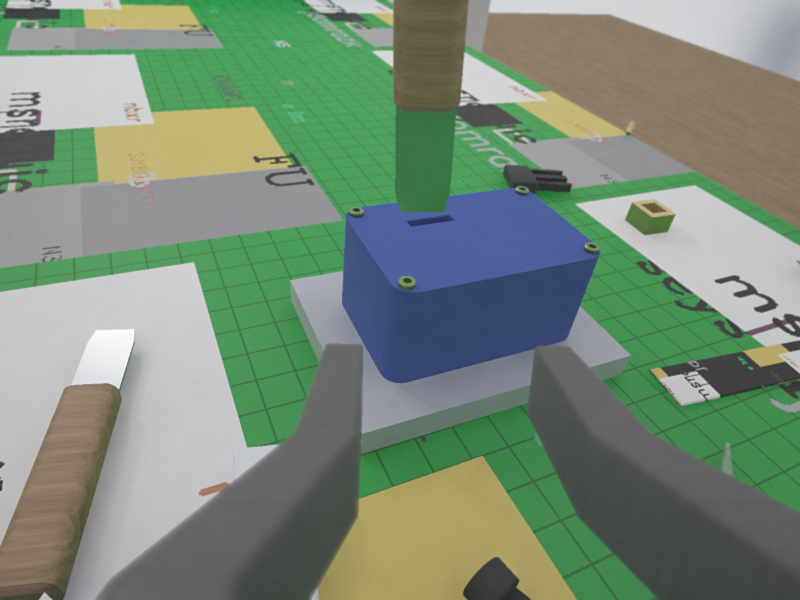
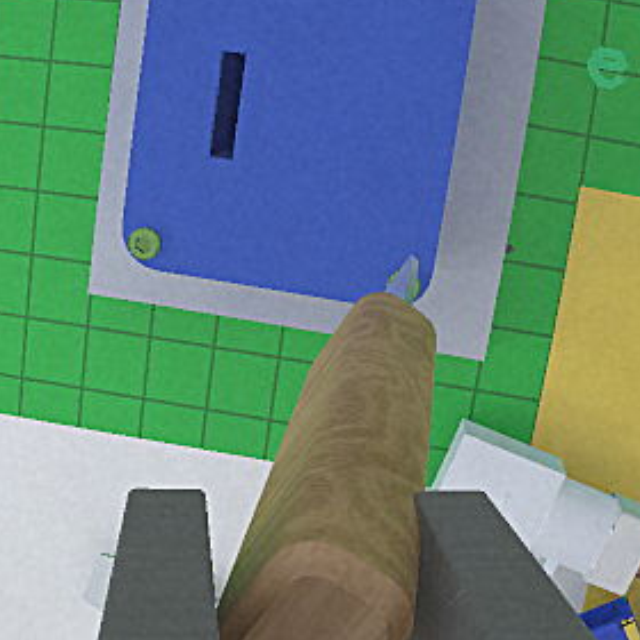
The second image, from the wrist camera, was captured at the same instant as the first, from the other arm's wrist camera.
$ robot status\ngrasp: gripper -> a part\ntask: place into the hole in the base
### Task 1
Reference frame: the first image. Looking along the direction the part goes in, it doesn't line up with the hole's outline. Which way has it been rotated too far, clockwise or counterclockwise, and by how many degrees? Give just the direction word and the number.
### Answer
clockwise 25
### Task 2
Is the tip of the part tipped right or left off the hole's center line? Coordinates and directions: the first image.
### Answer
right
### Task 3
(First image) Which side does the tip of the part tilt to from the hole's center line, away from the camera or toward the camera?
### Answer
away
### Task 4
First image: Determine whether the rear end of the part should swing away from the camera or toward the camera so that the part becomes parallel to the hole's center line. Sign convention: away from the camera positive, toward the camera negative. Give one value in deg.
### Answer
2
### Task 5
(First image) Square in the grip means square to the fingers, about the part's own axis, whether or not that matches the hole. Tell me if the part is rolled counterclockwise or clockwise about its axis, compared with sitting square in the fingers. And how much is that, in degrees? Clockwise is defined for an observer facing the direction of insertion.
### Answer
clockwise, 30°
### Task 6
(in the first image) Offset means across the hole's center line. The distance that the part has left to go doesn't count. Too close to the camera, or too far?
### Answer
Too close.
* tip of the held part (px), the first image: (421, 211)
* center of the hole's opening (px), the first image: (431, 220)
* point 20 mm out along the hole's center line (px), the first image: (437, 179)
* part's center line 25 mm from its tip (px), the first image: (424, 142)
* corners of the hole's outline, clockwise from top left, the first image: (406, 220), (450, 214), (455, 219), (411, 226)
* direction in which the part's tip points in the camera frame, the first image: [-0.01, 0.77, 0.63]
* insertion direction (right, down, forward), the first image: [-0.10, 0.78, 0.62]
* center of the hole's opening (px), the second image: (227, 105)
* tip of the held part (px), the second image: (387, 290)
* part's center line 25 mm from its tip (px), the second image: (378, 332)
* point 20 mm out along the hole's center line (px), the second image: (210, 108)
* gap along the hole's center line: 28.7 mm
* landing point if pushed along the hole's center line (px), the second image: (391, 264)
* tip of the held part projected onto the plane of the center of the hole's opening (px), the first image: (412, 278)
